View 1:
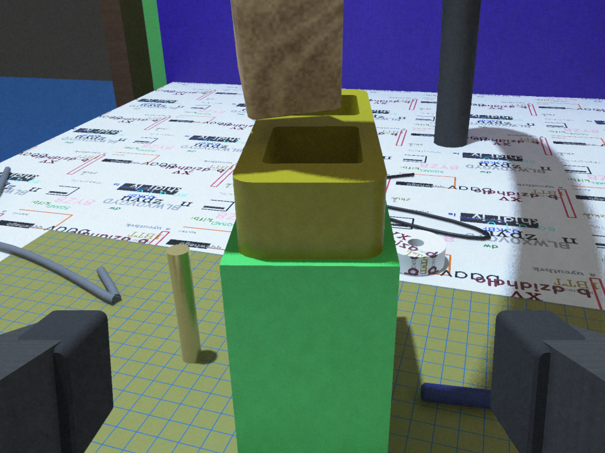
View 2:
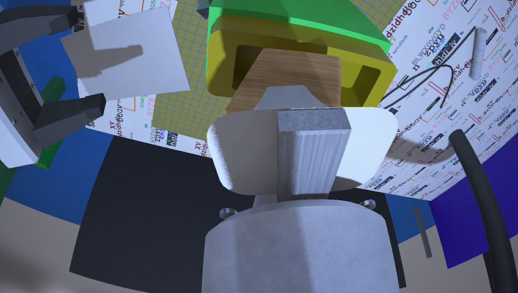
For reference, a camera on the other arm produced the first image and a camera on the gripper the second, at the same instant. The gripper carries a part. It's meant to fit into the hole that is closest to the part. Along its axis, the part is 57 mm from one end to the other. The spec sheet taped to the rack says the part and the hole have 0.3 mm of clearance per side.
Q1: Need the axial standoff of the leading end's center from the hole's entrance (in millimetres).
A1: 17.8 mm
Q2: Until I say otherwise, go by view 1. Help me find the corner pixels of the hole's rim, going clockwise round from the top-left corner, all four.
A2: (273, 126), (358, 126), (363, 163), (261, 163)
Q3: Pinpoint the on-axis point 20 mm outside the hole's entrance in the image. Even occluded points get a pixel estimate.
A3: (313, 90)
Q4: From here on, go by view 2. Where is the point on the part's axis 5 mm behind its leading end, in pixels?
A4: (298, 82)
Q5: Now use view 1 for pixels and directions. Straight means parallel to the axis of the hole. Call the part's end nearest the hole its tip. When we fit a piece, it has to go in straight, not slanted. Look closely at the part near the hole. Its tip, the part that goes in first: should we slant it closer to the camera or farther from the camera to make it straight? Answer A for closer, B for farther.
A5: A
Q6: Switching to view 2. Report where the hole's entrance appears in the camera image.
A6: (268, 72)
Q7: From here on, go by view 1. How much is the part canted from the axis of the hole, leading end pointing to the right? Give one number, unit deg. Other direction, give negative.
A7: 1
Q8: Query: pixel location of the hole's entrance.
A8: (314, 143)
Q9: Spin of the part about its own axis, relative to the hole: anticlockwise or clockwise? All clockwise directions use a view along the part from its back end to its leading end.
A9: anticlockwise
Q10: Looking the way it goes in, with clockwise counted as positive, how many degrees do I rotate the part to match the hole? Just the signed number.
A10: +12
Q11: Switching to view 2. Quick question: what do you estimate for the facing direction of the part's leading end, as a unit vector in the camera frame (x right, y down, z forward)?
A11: [0.27, -0.72, 0.64]
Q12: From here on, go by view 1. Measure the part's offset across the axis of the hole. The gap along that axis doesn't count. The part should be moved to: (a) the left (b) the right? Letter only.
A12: b
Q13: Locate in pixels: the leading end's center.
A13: (286, 86)
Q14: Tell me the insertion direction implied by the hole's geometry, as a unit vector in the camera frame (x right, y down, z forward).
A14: [0.02, 0.90, 0.45]
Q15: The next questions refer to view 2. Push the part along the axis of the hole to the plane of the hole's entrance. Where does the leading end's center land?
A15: (296, 61)
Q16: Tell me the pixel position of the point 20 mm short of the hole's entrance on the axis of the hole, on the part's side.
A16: (269, 90)
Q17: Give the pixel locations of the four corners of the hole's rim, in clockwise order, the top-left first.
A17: (237, 44), (308, 54), (294, 97), (231, 89)
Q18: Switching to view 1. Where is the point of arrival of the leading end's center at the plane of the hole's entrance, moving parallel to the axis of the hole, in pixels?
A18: (288, 131)
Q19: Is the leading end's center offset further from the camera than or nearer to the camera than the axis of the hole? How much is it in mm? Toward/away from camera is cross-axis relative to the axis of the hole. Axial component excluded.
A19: further, 16.3 mm
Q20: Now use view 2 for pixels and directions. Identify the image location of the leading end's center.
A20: (300, 77)
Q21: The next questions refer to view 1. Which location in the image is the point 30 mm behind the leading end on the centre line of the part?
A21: (282, 10)
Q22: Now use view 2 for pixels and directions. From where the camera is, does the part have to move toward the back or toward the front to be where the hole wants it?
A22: back
